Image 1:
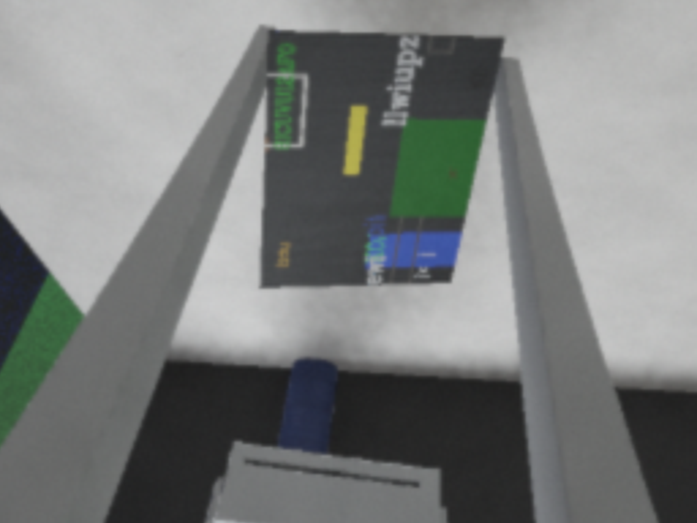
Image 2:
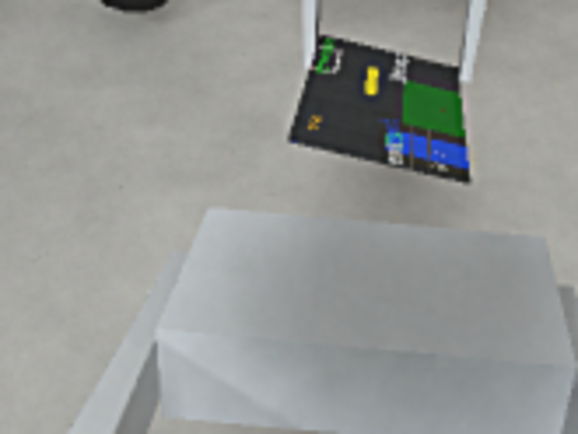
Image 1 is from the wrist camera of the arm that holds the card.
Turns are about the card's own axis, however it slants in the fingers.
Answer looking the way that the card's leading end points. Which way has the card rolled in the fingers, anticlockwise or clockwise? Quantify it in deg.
anticlockwise, 10°
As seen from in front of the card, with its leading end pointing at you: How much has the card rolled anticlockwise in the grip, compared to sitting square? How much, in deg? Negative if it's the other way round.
-10
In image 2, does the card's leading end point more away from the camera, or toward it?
toward
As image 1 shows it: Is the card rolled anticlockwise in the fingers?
yes
